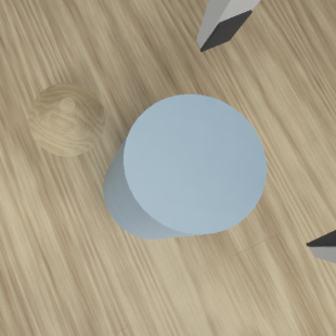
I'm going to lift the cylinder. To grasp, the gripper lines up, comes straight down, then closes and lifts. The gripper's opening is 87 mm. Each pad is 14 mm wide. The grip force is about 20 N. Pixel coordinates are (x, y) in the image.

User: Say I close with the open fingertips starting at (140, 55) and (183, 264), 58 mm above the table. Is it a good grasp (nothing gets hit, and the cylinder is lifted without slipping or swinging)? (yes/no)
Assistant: yes
